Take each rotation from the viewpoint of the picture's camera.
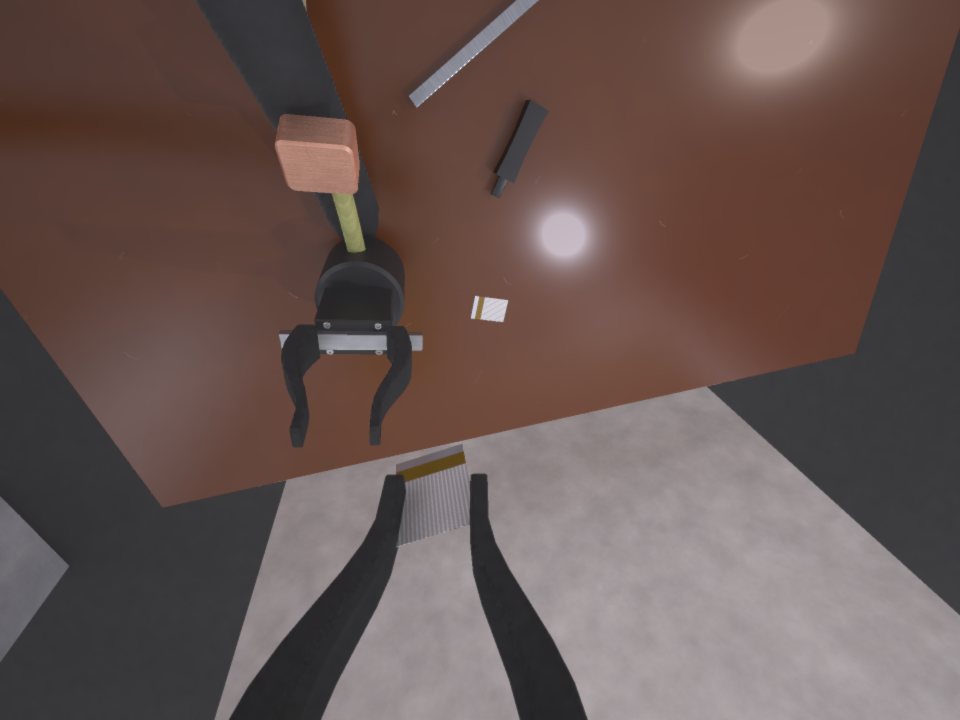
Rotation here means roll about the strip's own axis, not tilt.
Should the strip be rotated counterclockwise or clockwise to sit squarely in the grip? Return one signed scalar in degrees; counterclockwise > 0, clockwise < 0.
-14
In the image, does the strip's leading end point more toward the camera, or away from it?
away
